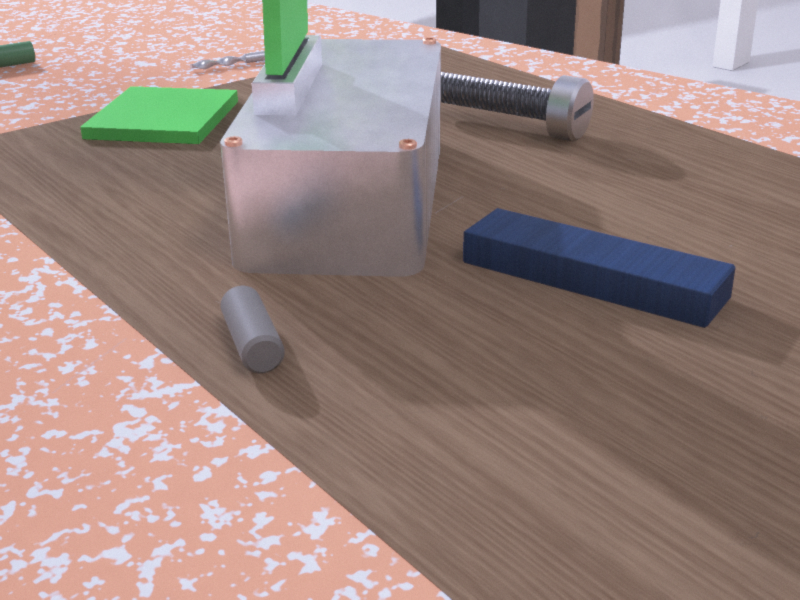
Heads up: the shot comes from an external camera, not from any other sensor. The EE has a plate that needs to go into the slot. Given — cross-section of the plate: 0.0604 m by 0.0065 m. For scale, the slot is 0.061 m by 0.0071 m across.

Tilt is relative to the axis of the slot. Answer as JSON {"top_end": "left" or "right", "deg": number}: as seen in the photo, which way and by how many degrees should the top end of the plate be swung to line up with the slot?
{"top_end": "left", "deg": 2}
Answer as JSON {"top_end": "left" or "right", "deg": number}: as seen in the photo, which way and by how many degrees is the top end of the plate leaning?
{"top_end": "right", "deg": 2}
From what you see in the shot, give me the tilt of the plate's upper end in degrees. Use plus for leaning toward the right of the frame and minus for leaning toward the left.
2°
